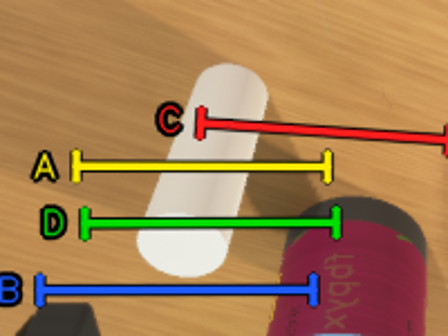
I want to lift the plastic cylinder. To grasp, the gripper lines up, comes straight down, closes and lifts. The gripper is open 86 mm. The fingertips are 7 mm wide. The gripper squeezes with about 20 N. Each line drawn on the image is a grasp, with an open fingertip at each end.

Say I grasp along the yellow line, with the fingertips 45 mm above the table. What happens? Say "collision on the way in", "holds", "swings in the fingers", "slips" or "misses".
holds
